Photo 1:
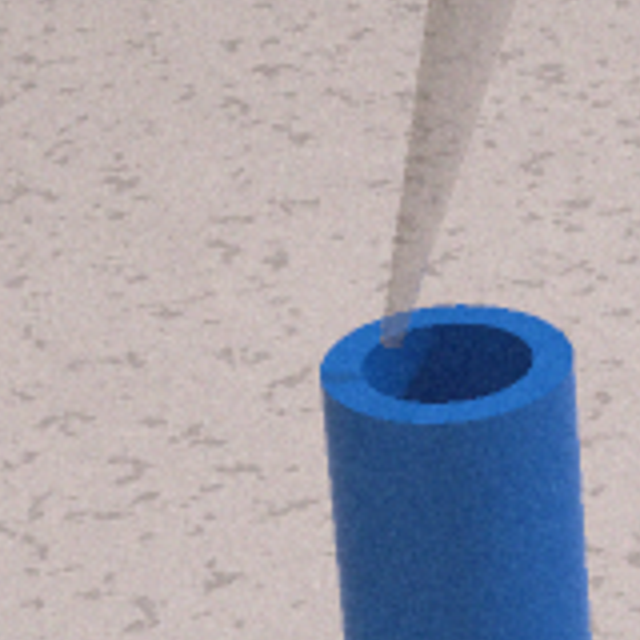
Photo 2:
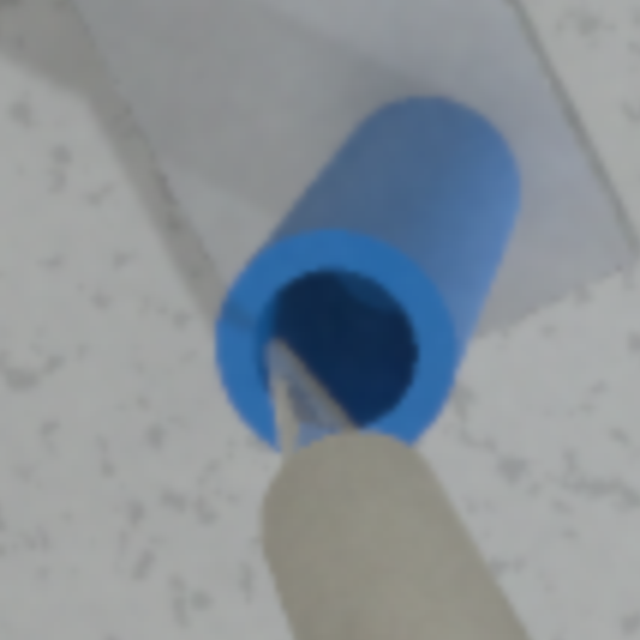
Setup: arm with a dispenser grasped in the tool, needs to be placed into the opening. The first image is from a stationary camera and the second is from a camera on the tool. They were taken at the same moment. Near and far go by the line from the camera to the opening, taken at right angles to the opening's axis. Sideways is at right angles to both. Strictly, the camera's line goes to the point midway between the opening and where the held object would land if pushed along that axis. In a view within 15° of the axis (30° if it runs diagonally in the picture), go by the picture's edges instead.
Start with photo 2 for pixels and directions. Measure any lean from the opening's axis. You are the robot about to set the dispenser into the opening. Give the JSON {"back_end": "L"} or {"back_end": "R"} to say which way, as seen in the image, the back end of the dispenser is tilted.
{"back_end": "R"}
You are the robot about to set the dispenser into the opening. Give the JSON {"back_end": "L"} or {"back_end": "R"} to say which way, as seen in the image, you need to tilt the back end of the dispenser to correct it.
{"back_end": "L"}
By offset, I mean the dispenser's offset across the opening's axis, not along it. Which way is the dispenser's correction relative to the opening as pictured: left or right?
Right
